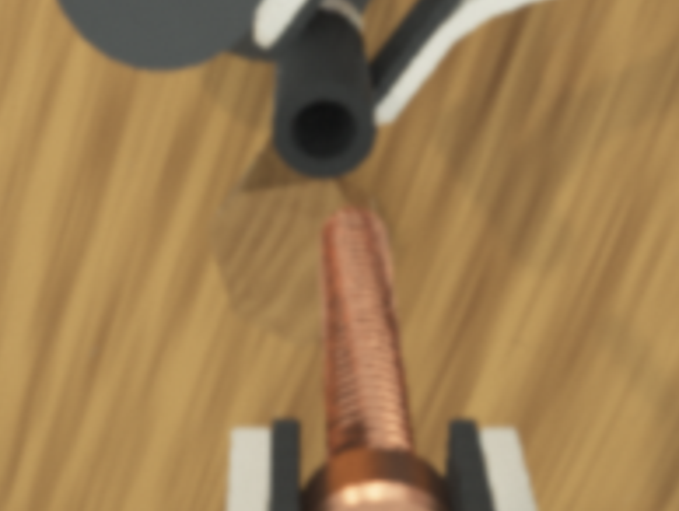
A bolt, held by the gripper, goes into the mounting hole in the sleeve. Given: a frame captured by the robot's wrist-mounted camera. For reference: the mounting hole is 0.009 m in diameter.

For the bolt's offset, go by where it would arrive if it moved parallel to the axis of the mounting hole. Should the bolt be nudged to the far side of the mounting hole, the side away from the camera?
No
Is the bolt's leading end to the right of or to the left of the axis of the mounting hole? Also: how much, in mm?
right, 3 mm
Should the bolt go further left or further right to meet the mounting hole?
left
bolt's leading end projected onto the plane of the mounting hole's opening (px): (345, 142)
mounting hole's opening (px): (324, 131)
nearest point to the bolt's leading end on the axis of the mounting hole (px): (327, 223)
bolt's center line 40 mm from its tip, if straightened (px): (369, 441)
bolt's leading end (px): (353, 235)
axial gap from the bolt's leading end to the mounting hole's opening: 28 mm
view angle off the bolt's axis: 27.7°
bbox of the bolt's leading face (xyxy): [320, 206, 385, 263]
